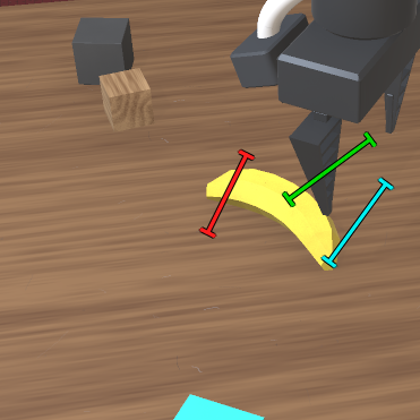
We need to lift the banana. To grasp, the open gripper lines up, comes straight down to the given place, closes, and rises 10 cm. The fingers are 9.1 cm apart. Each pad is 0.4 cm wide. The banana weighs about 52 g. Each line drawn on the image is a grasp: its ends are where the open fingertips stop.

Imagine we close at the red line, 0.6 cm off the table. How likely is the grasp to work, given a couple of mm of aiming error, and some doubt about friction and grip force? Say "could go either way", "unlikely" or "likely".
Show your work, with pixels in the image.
Open fingertips: [207, 232] and [246, 154]
Way in: clear.
The fingers overlap it by 1.5 cm from their tips.
Width at the pads: 2.3 cm
Once gripped, the pads press on it head-on.
Weight: about 52 g
Center of mass: [281, 207], 4.6 cm horizontally from the middle of where it's gripped
The pads can hold that.
Answer: likely
